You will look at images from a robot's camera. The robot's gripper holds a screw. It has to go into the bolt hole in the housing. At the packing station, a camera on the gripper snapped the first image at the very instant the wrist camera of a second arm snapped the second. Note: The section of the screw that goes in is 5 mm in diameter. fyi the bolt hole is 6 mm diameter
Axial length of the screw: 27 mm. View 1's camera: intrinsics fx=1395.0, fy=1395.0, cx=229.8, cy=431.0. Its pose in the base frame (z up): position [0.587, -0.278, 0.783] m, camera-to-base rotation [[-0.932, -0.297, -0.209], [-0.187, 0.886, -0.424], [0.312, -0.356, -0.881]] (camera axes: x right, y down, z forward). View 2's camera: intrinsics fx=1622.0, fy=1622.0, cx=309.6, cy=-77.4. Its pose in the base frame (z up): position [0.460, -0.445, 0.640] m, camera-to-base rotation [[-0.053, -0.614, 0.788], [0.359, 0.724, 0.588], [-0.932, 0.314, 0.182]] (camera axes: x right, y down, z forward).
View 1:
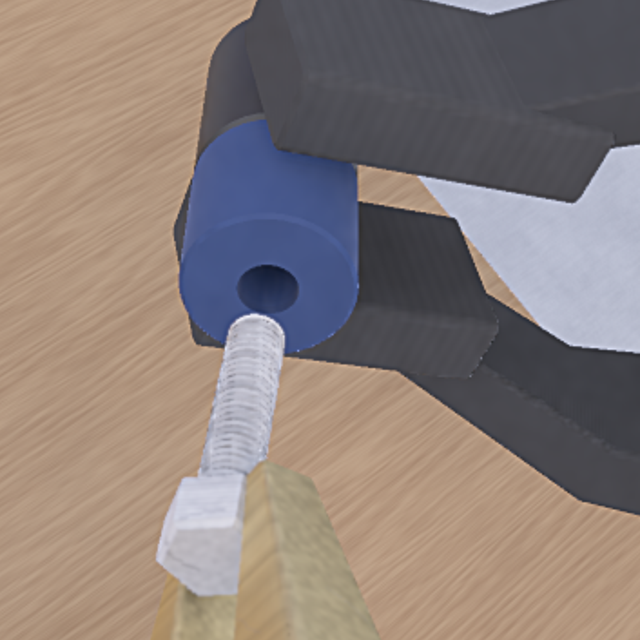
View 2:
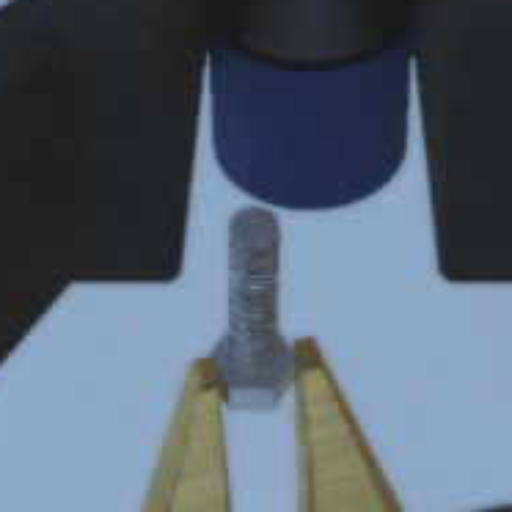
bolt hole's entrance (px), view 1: [267, 289]
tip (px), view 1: [256, 336]
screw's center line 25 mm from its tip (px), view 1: [217, 545]
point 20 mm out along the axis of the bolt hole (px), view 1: [257, 437]
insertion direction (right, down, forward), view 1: [0.06, -0.70, 0.71]
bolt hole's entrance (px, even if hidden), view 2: [310, 140]
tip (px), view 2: [254, 225]
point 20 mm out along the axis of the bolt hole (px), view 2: [310, 288]
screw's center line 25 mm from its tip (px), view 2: [252, 372]
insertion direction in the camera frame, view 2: [0.00, -0.79, -0.61]
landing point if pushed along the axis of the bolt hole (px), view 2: [251, 122]
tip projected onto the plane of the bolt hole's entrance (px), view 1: [264, 241]
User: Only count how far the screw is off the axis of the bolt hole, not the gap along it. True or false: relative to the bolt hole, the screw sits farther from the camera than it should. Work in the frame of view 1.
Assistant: False
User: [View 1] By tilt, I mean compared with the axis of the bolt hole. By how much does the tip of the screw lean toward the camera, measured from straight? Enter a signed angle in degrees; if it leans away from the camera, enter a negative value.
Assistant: -3.0°
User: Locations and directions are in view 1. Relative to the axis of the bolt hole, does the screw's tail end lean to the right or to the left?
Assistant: left
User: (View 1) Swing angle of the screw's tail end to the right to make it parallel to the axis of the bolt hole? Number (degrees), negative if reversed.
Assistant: 3.8
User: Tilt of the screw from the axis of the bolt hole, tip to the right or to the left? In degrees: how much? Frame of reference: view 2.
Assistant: right, 1.7 deg
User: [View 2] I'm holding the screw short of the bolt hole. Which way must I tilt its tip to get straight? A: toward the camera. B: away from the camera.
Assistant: B
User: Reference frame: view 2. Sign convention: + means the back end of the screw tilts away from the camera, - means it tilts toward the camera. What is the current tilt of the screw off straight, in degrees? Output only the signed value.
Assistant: +4.5
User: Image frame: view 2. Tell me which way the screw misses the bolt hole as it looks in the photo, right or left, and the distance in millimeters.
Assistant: Left, 5 millimeters
